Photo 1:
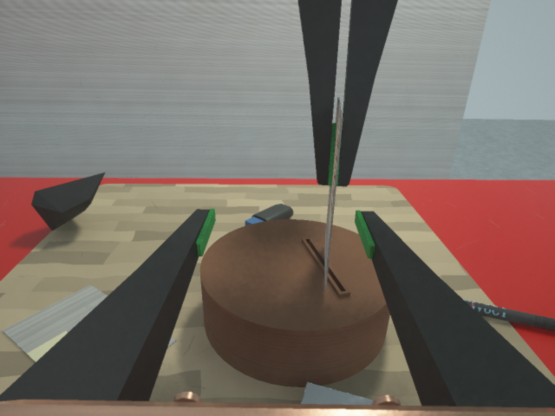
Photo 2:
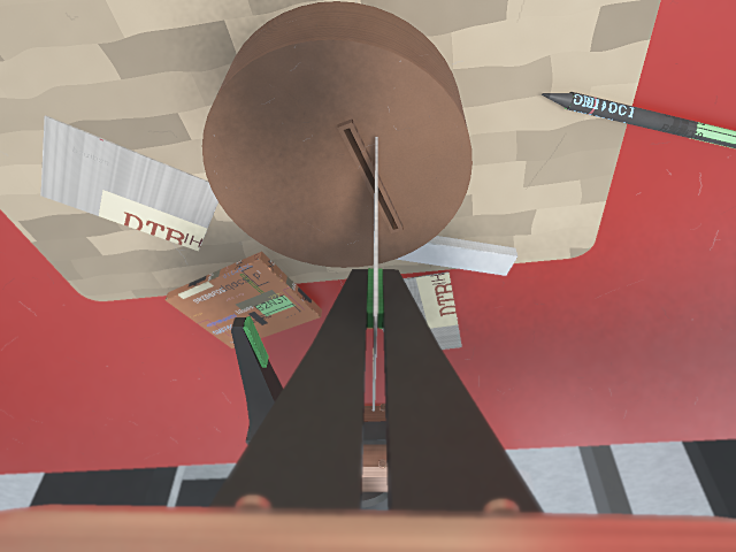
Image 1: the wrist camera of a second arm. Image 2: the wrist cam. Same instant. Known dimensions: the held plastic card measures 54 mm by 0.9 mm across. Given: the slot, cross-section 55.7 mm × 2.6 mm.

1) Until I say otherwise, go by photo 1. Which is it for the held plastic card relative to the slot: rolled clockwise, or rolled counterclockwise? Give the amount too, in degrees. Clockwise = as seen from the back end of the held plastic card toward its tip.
23 degrees clockwise
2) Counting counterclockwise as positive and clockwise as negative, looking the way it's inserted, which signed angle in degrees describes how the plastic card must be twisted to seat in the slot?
23°
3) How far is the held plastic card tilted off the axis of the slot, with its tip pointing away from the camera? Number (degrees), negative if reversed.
0
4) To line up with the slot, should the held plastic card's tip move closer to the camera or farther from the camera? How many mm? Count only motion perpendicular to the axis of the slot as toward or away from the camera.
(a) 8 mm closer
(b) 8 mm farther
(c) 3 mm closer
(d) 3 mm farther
d
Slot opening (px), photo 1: [323, 262]
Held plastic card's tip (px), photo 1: [325, 260]
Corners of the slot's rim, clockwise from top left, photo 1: [305, 239], [309, 238], [346, 290], [341, 291]
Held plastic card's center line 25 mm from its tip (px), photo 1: [329, 221]
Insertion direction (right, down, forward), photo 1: [-0.03, 0.90, 0.44]
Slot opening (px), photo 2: [373, 183]
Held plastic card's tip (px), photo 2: [375, 193]
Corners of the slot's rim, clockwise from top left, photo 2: [343, 130], [349, 127], [398, 228], [393, 229]
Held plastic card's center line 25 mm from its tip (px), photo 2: [375, 233]
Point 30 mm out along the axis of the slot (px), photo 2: [372, 231]
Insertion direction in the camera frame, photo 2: [0.01, -0.74, 0.67]
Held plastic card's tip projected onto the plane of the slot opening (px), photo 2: [375, 188]
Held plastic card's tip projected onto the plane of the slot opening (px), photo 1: [325, 264]
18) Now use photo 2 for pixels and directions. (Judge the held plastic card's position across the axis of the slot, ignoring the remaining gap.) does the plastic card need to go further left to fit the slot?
yes
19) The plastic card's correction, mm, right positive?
-1 mm
